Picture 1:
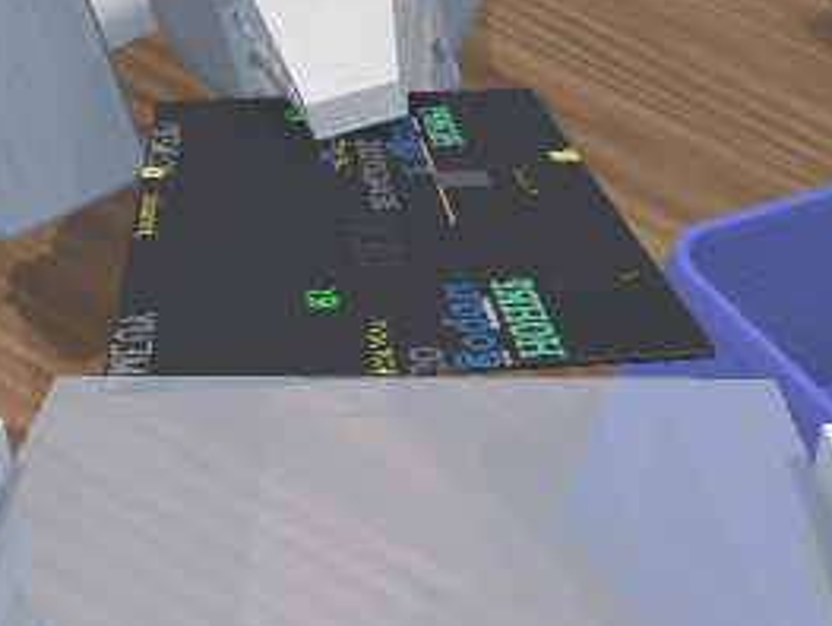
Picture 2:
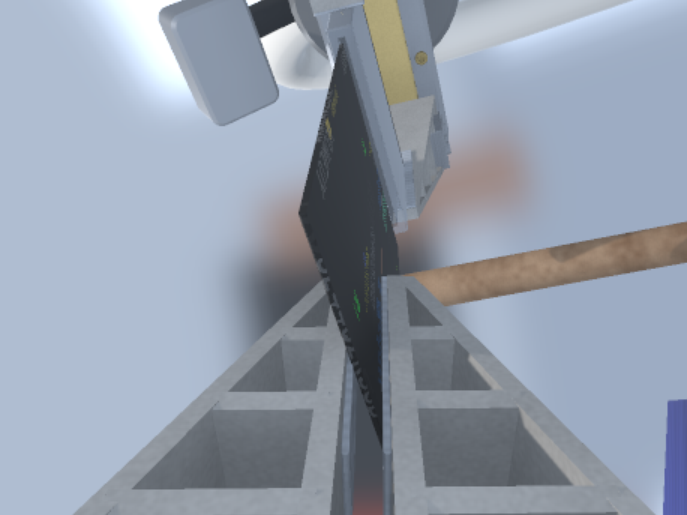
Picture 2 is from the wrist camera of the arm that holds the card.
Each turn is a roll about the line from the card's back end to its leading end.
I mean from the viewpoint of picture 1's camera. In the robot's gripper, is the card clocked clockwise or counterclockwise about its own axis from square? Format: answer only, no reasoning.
clockwise
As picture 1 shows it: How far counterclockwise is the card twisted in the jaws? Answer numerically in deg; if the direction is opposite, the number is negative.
-14
